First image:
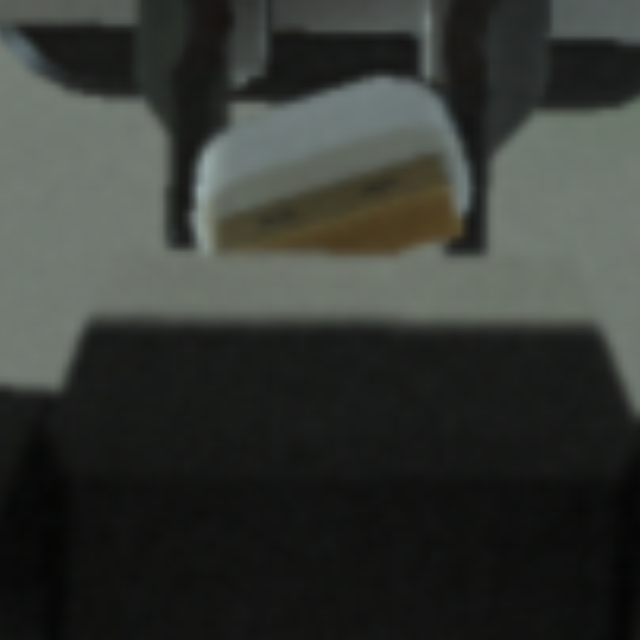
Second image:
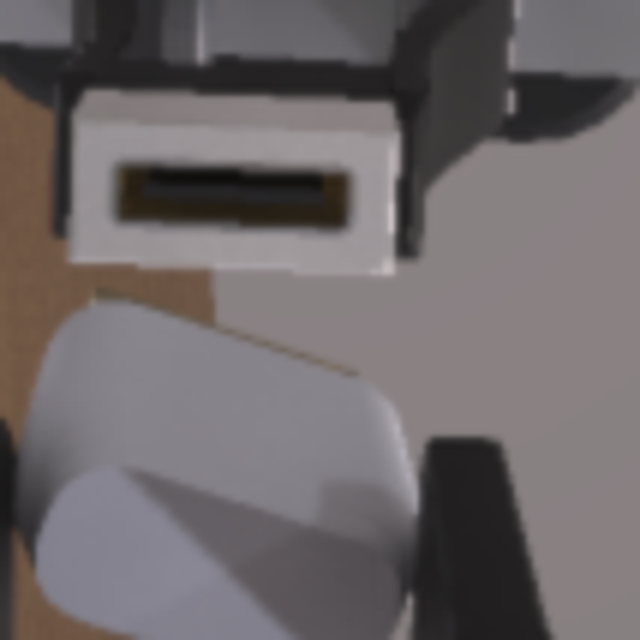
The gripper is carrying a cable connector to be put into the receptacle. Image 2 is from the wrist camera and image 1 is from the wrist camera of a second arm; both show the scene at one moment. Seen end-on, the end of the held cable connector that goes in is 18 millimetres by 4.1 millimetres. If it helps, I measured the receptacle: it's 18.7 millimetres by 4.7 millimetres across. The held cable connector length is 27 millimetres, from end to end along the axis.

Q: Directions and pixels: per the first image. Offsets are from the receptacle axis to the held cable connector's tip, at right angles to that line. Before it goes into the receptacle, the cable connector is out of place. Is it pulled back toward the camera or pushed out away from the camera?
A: Pushed out
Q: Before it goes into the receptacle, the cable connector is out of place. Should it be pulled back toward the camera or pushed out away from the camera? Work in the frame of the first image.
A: Pulled back
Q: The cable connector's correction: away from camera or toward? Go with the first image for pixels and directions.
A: Toward the camera.
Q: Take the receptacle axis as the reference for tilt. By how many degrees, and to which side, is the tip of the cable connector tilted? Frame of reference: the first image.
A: 3° to the right
